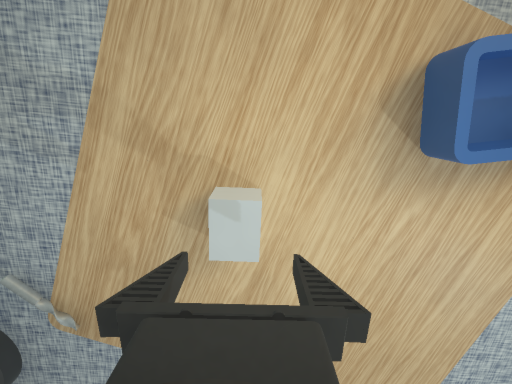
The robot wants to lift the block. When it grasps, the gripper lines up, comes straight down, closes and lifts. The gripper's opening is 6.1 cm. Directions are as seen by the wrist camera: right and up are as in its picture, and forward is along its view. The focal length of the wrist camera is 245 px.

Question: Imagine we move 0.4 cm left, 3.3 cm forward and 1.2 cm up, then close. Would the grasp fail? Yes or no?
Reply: No

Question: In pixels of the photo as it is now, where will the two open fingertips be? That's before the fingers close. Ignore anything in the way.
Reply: (194, 230) and (279, 233)

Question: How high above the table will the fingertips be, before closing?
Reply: 2.2 cm

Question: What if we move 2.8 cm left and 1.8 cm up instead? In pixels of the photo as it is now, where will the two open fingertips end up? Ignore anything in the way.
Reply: (139, 230) and (244, 232)
